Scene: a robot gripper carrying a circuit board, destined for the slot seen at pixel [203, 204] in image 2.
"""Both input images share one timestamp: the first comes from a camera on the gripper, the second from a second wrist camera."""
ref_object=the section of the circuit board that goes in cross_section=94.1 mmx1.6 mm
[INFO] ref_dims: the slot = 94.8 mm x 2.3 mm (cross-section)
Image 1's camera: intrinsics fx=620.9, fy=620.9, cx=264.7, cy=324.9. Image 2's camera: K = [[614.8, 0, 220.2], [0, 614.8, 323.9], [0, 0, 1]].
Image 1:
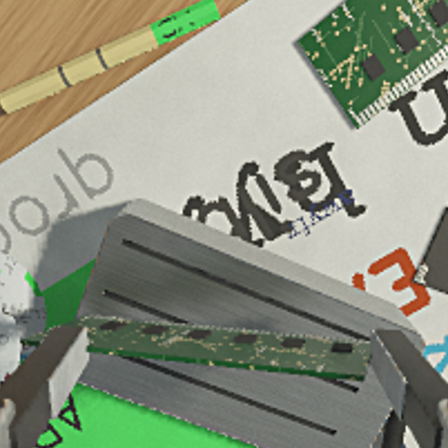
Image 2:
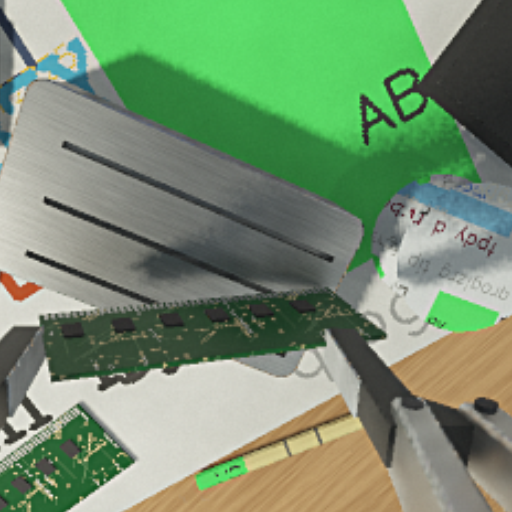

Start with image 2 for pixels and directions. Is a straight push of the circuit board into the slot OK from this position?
No. Swing the circuit board's tail end 17° to the left and 7° toward the top of the picture, pivoting on its leading end. Turn it 22° clockwise, as seen from its tail end. Shift the circuit board 3.7 mm to the right and 28.0 mm toward the top of the picture. Then slide it straight in.
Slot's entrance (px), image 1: (215, 389)
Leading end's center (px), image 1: (223, 329)
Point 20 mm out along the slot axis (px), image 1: (213, 415)
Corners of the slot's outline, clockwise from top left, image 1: (92, 340), (332, 429), (329, 434), (89, 346)
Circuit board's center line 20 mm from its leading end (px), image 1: (202, 344)
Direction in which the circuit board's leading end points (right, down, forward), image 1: [0.24, -0.21, 0.95]
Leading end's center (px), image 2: (193, 302)
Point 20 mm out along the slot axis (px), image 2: (205, 214)
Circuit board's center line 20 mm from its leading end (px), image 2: (214, 329)
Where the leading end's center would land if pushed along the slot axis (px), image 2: (193, 288)
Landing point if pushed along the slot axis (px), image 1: (224, 313)
